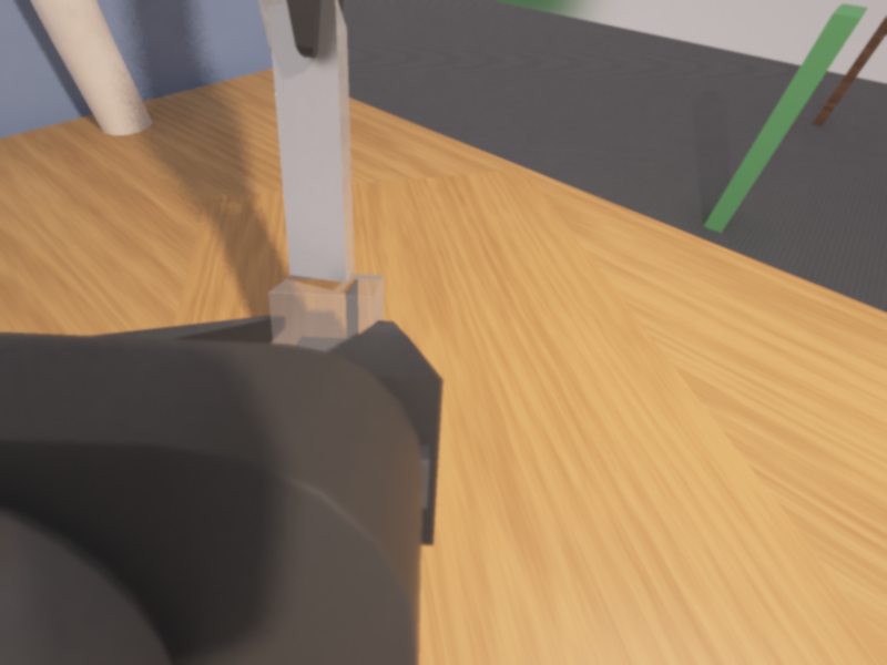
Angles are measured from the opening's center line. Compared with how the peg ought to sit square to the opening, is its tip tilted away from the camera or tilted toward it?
Toward it
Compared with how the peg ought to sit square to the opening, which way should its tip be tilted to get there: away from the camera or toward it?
Away from the camera
